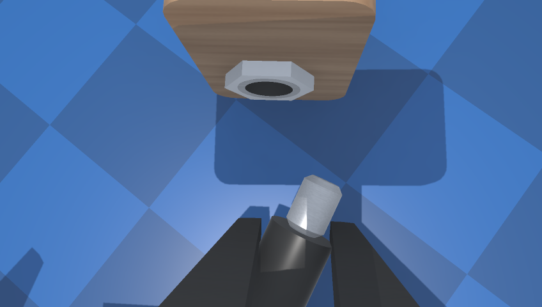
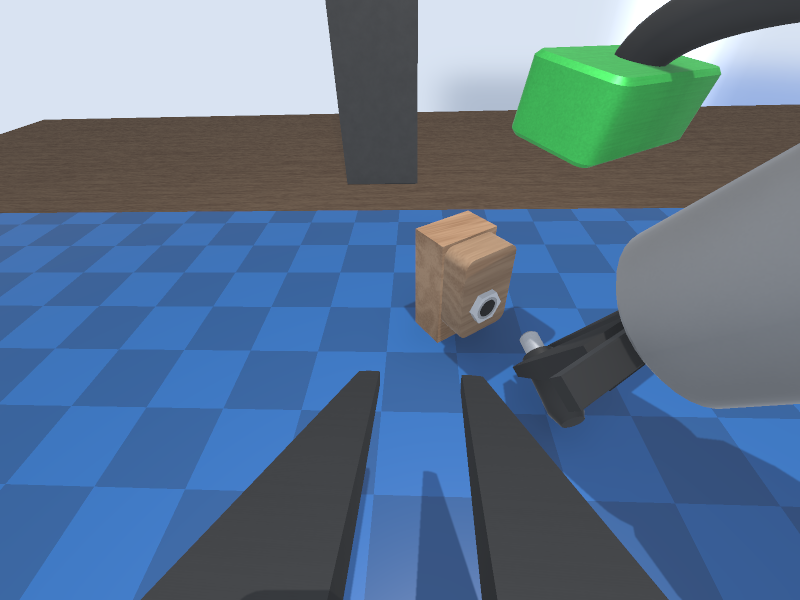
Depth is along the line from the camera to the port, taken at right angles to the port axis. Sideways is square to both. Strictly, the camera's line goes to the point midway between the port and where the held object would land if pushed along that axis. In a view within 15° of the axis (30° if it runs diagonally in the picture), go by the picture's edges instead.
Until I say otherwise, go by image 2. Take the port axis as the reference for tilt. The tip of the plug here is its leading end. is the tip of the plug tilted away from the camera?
yes

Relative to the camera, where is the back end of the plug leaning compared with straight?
Toward the camera

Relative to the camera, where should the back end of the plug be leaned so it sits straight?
Away from the camera

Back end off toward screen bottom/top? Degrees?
Toward screen bottom, 22°

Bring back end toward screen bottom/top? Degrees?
Toward screen top, 22°

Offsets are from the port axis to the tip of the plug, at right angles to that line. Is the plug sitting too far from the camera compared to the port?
Yes

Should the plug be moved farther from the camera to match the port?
No

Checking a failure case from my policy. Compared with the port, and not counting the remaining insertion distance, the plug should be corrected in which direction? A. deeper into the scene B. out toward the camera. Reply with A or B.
B
